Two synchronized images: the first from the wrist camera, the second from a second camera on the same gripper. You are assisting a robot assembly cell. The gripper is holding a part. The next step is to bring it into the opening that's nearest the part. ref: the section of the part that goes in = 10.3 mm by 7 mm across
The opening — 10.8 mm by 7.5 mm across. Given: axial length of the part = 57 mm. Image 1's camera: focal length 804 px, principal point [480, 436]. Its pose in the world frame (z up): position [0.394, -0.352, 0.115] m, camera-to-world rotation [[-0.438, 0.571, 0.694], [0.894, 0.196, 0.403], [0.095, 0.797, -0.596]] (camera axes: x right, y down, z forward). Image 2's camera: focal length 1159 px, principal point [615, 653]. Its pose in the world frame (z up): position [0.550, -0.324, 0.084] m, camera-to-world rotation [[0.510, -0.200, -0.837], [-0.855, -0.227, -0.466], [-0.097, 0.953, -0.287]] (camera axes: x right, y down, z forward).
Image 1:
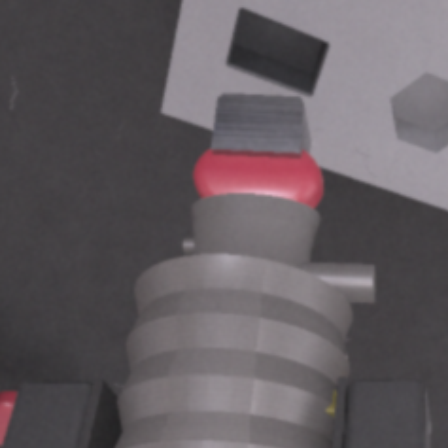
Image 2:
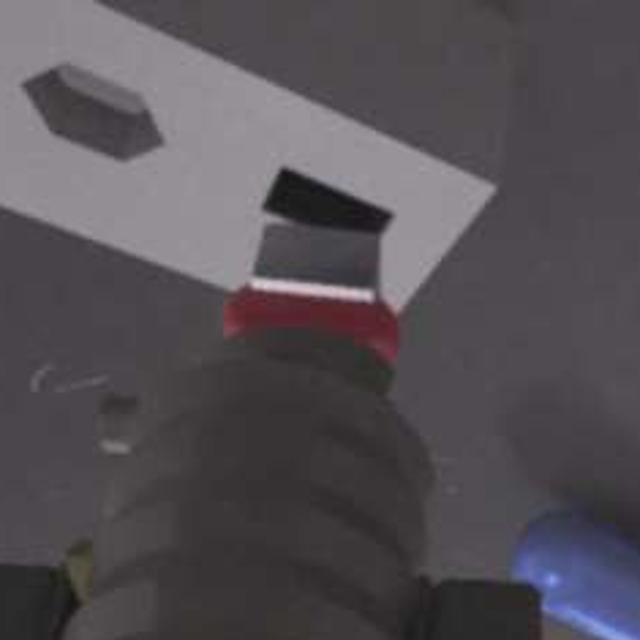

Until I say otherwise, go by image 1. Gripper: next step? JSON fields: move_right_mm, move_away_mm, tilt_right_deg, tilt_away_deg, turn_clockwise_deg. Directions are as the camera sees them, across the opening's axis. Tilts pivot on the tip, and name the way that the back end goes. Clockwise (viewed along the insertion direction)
{"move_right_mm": 0.5, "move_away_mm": -3.9, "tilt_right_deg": -1, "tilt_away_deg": -19, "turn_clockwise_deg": 23}
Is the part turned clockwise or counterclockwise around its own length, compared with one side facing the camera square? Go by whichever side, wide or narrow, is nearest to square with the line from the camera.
counterclockwise
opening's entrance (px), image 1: [277, 54]
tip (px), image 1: [266, 112]
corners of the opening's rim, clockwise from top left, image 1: [241, 9], [327, 44], [310, 95], [228, 64]
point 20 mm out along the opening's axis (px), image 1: [267, 145]
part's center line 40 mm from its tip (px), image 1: [236, 410]
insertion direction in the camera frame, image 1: [-0.09, -0.80, 0.60]
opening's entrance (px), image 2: [327, 211]
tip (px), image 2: [326, 256]
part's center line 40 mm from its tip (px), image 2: [260, 597]
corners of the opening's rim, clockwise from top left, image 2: [283, 167], [393, 214], [367, 252], [263, 209]
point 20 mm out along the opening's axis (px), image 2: [291, 392]
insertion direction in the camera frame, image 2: [0.10, -0.95, 0.29]
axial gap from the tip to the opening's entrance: 7.4 mm
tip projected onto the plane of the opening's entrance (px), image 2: [339, 190]
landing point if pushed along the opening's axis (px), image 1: [270, 81]
